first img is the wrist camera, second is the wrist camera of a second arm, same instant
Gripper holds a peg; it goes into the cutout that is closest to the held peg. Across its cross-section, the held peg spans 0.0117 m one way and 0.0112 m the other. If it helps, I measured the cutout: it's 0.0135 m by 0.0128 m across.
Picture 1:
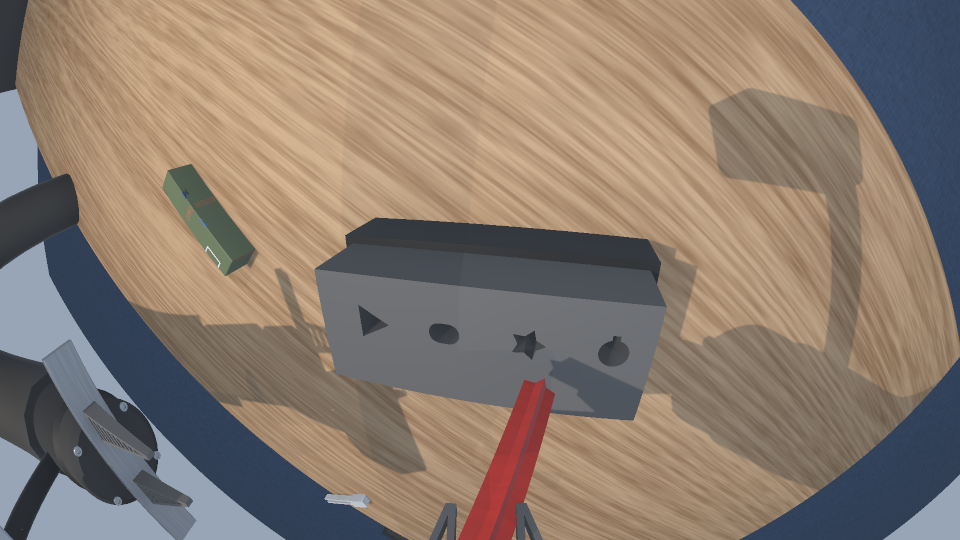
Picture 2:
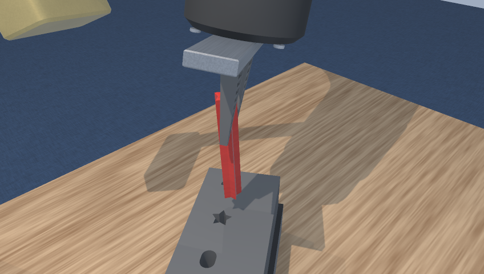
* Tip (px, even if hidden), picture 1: (537, 389)
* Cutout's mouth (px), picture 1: (527, 345)
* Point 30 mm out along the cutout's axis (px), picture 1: (515, 398)
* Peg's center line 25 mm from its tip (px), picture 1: (520, 440)
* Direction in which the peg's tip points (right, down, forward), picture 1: [0.31, -0.37, 0.88]
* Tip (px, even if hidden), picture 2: (232, 193)
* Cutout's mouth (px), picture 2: (221, 217)
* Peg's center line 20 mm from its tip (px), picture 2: (230, 172)
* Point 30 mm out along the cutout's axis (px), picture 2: (219, 184)
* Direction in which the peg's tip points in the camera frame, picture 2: [0.03, 0.76, 0.65]
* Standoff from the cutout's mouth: 17.1 mm
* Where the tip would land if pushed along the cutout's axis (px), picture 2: (232, 212)
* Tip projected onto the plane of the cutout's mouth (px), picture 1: (542, 360)
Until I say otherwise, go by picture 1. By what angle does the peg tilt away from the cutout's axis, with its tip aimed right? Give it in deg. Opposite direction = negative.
+6
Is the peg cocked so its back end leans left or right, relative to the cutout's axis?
Left
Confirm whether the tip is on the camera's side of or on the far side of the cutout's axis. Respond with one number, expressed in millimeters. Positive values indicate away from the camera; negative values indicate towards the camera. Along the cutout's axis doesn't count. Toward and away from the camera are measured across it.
+5.9
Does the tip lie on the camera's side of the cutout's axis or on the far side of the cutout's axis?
Far side
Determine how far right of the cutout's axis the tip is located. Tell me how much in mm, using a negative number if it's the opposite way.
+6.6
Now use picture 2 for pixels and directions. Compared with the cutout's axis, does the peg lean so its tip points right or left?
Right
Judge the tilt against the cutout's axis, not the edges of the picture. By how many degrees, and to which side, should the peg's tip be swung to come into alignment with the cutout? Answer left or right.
2 degrees, left
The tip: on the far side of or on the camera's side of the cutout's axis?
Far side
